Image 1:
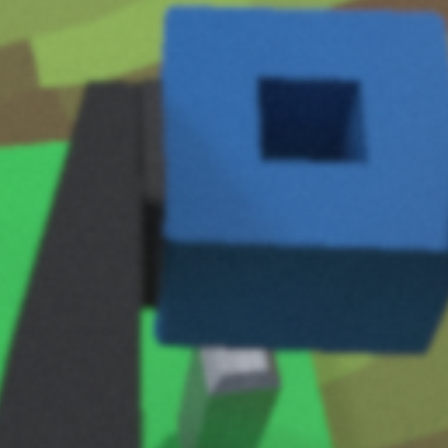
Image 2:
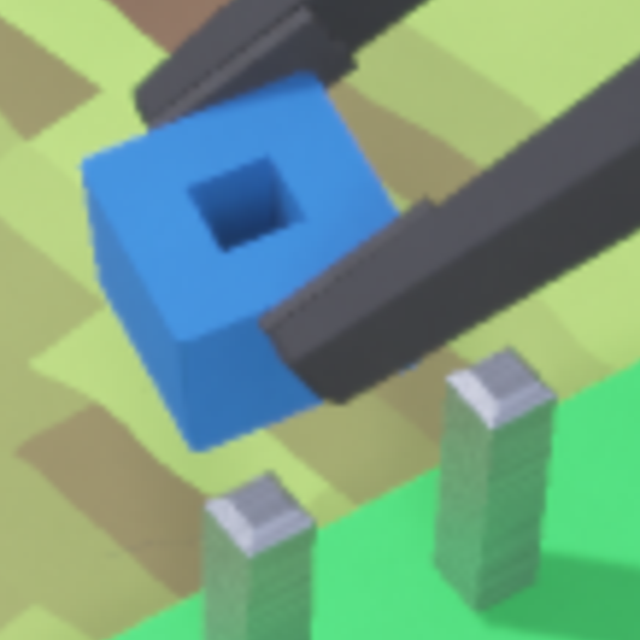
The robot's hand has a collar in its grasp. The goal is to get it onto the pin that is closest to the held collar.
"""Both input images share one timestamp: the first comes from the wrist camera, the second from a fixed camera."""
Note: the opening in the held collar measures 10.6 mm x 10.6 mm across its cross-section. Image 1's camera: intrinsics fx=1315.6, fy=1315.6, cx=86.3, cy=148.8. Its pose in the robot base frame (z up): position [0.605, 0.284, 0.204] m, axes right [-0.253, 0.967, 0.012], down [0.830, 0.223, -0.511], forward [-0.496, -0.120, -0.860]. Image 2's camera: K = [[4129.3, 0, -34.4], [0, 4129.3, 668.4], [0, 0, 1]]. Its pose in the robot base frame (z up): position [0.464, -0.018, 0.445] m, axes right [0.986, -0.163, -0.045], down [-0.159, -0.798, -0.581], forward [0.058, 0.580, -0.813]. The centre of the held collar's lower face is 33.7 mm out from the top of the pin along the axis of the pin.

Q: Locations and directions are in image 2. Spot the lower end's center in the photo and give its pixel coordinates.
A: (257, 320)
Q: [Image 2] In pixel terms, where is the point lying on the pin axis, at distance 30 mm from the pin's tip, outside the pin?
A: (263, 347)
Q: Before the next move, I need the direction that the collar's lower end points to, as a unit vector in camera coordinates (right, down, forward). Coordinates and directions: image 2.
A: [0.12, 0.53, 0.84]
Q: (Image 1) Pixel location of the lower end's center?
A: (285, 236)
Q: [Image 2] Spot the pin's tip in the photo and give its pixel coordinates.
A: (260, 503)
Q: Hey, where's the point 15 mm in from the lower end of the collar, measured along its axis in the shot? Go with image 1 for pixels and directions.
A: (302, 159)
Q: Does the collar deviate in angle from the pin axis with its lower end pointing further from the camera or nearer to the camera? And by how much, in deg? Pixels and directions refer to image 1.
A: 5° nearer
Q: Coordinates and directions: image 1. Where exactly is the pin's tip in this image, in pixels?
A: (240, 350)
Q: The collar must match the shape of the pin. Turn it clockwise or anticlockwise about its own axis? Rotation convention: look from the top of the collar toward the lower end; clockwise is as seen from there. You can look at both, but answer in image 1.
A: anticlockwise
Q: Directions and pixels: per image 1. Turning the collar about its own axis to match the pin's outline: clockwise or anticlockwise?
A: anticlockwise
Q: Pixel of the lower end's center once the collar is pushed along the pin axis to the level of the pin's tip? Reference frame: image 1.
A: (250, 349)
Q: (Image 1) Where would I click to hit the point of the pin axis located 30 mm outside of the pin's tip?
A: (269, 251)
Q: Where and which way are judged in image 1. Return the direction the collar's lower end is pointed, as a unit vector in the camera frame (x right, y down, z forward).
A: [0.00, 0.59, 0.81]
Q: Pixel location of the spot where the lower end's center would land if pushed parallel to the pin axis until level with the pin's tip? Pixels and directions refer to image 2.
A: (254, 496)
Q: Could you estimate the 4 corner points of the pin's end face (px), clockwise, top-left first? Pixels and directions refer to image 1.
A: (214, 331), (258, 326), (267, 368), (222, 374)
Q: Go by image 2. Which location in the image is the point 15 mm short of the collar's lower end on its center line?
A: (249, 241)
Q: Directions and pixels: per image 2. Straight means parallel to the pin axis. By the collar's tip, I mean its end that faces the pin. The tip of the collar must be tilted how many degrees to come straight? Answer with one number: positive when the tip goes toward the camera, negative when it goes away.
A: +3°
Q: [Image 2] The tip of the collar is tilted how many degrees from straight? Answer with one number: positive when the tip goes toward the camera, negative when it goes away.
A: -3°
